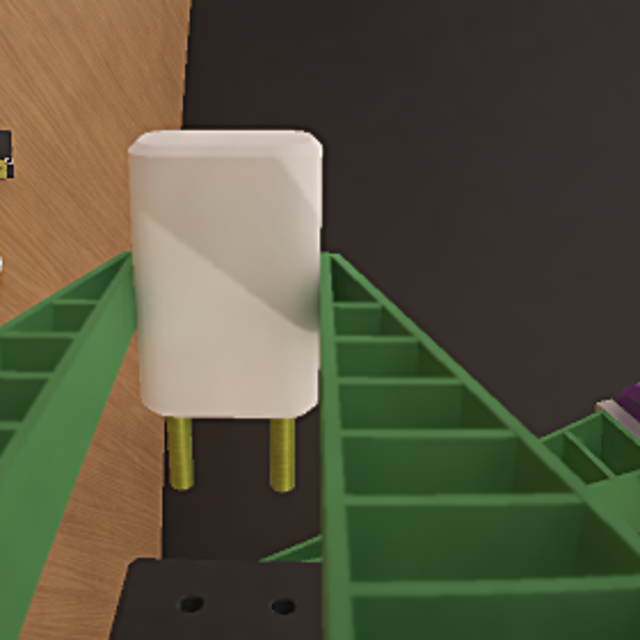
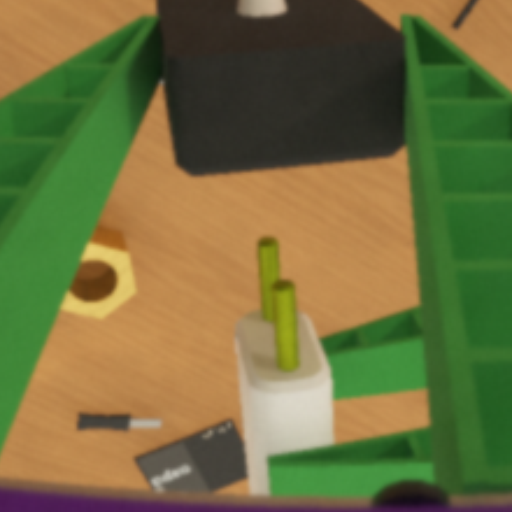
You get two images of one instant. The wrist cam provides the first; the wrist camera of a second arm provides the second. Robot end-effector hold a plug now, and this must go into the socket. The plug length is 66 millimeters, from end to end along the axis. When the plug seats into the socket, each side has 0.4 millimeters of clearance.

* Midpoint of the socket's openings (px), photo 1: (236, 604)
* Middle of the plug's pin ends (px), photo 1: (232, 486)
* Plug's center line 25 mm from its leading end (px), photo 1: (229, 365)
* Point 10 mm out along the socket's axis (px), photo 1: (235, 565)
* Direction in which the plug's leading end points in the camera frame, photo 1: [-0.02, 0.93, 0.37]
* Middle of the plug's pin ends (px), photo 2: (275, 260)
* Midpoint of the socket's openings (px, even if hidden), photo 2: (266, 116)
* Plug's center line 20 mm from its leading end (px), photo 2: (280, 350)
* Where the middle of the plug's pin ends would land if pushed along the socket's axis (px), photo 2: (266, 116)
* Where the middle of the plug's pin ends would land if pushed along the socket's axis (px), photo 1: (236, 604)

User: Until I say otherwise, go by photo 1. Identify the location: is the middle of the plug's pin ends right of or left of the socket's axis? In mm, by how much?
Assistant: 0.0 mm
